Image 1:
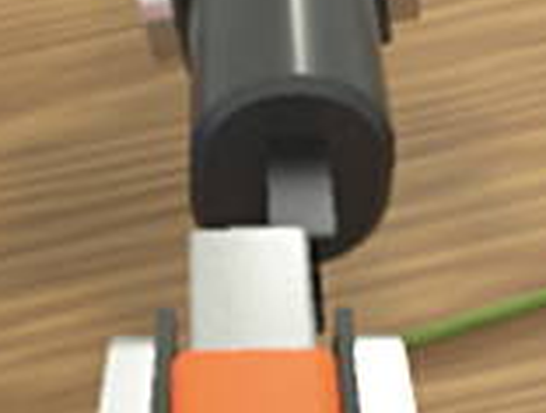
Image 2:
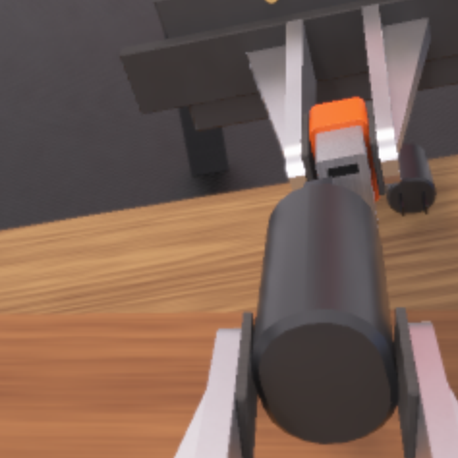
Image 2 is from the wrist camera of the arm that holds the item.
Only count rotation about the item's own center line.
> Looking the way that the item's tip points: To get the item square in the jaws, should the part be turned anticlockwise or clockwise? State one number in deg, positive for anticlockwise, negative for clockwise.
-12

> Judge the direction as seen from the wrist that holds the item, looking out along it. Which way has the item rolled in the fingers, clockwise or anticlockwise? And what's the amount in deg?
Anticlockwise, 12°
